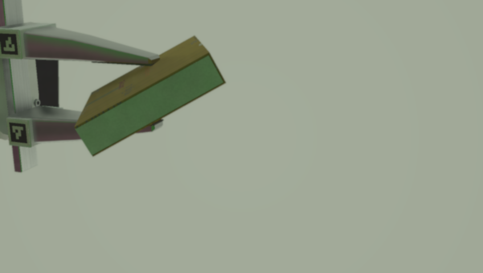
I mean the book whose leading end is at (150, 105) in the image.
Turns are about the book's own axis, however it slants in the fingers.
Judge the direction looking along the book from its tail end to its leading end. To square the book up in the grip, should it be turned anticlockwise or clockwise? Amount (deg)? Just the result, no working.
Anticlockwise, 27 degrees
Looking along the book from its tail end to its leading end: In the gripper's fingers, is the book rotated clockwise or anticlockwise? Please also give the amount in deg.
Clockwise, 27 degrees
